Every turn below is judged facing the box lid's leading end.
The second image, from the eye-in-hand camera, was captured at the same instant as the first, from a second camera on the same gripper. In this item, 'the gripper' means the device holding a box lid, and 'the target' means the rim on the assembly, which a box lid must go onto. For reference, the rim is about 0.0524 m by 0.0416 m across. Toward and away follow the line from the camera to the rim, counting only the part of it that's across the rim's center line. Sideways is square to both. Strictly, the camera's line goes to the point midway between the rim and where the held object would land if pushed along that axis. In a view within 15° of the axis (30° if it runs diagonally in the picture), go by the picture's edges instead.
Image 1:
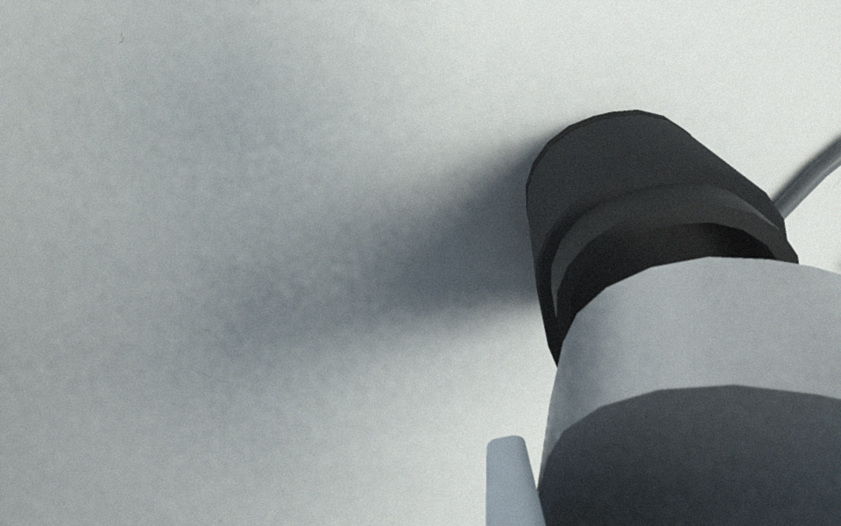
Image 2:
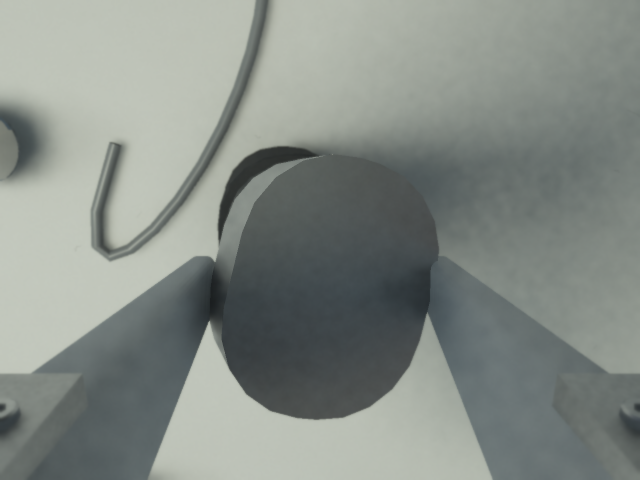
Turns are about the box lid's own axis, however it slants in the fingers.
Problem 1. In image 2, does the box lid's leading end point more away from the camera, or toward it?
away
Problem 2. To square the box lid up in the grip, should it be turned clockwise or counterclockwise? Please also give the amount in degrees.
clockwise, 14.8 deg
